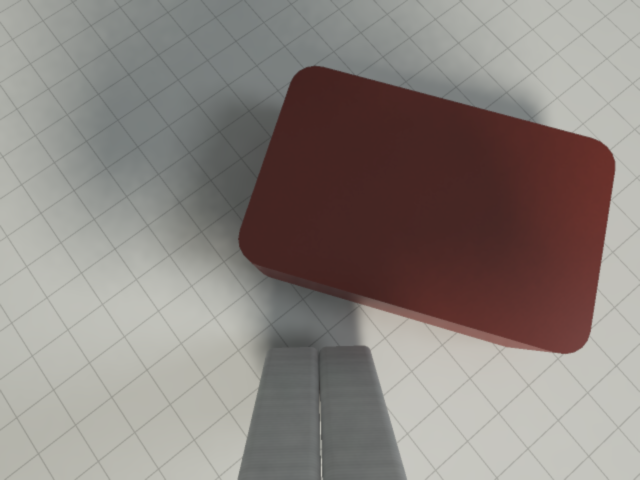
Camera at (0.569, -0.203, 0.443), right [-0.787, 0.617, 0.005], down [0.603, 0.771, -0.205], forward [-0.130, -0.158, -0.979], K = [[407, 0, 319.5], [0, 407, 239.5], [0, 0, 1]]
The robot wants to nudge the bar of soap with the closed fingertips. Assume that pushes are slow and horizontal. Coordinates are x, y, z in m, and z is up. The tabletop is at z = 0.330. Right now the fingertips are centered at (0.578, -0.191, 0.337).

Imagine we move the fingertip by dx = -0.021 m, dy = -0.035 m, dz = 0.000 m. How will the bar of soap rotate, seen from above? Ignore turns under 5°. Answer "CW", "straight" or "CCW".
CW
